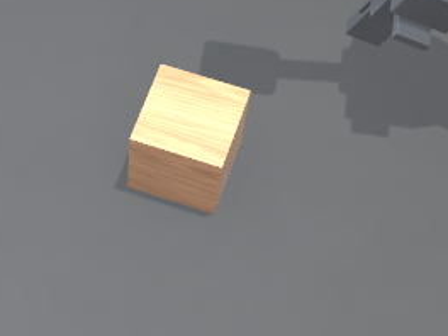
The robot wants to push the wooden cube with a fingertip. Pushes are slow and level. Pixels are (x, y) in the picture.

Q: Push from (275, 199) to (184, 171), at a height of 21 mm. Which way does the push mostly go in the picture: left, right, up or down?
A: left

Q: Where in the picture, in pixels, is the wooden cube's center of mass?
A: (187, 139)

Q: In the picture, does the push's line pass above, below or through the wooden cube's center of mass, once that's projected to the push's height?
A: Below it

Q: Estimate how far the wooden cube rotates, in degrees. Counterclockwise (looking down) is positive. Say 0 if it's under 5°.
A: -31
